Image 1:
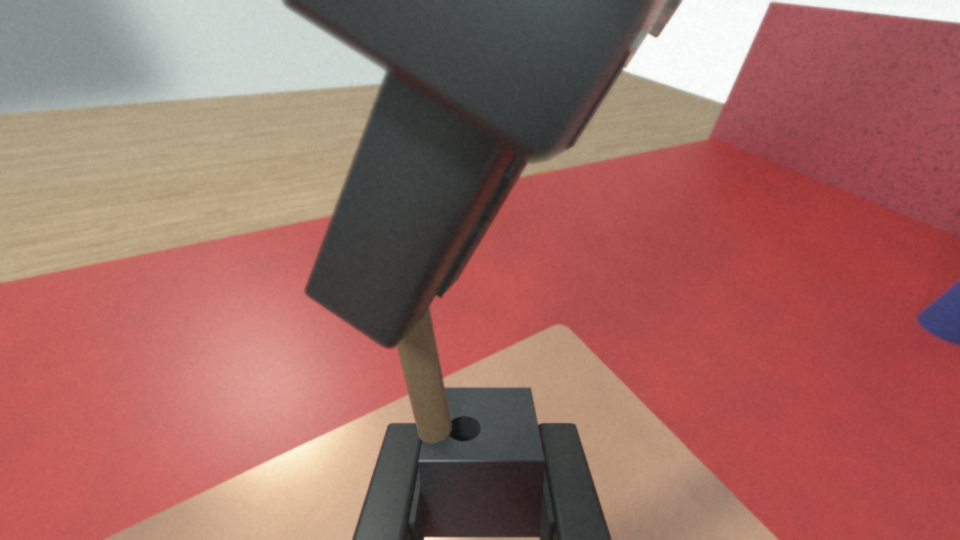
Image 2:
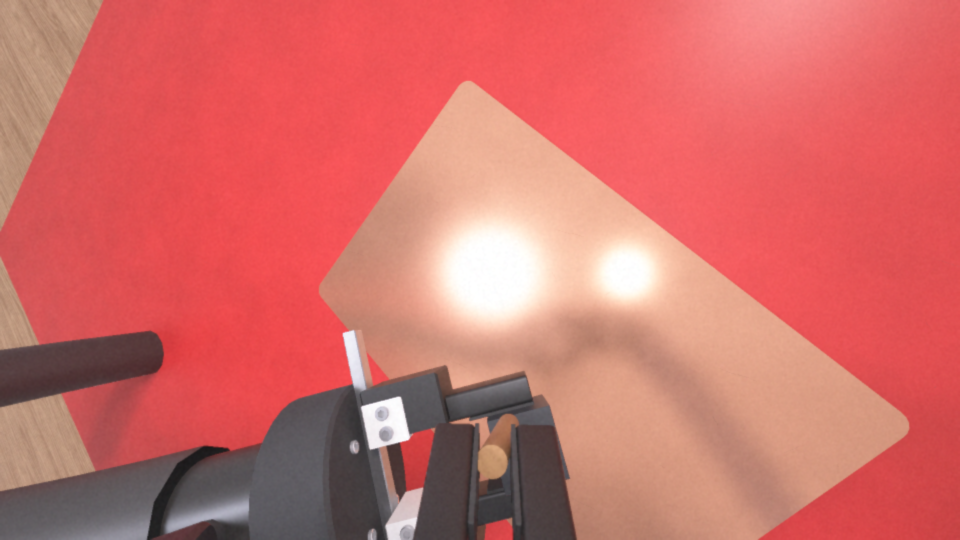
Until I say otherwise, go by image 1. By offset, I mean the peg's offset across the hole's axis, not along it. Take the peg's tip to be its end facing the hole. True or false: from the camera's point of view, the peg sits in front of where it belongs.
True
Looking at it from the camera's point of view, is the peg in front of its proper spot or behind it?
front
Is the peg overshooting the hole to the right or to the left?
left
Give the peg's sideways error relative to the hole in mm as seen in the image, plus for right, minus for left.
-6.9 mm
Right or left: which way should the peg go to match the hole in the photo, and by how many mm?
Right, 6.9 mm
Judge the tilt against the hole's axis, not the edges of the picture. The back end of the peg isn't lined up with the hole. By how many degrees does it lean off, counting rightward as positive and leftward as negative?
-6°
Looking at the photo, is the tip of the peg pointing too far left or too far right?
It's pointing too far right.
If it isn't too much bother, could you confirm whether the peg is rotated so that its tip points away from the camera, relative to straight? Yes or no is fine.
Yes
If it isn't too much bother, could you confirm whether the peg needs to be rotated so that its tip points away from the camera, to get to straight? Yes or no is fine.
No
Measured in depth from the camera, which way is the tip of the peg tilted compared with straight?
Away from the camera
